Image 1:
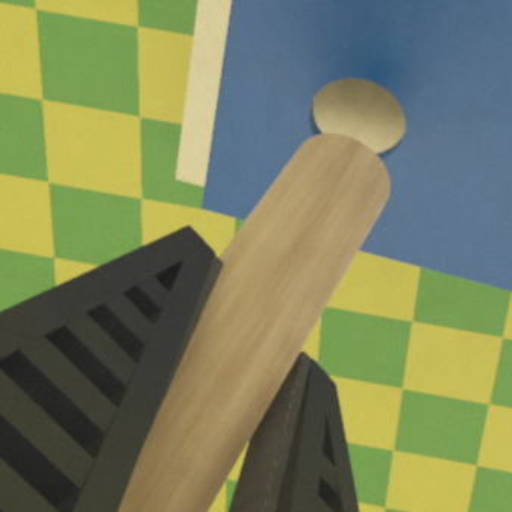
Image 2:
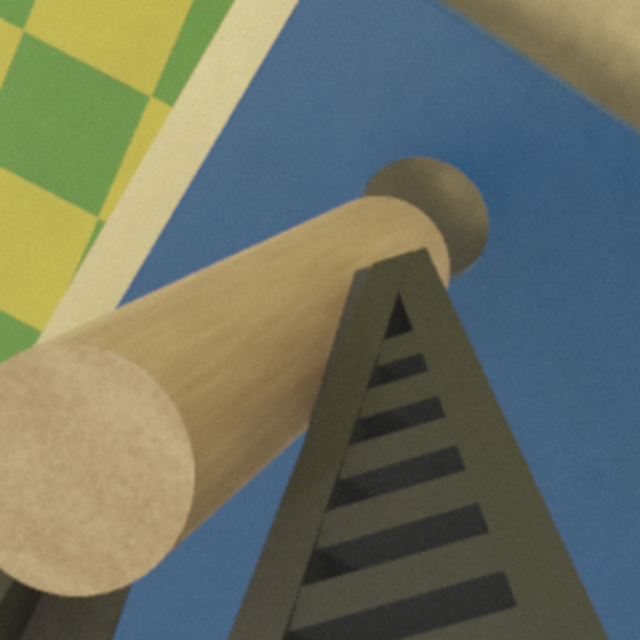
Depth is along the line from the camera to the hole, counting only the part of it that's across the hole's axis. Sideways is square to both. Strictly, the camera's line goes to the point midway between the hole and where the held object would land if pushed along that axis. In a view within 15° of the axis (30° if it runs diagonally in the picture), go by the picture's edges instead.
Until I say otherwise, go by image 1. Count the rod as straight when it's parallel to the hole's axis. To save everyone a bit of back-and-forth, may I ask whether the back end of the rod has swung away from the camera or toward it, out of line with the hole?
Away
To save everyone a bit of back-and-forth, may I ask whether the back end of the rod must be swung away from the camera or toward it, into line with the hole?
Toward
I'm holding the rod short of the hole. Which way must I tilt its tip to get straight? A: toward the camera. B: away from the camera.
B
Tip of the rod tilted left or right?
Right
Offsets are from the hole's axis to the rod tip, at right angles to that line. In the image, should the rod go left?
Yes
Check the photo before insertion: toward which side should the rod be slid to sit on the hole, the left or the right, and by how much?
The left, 1 mm
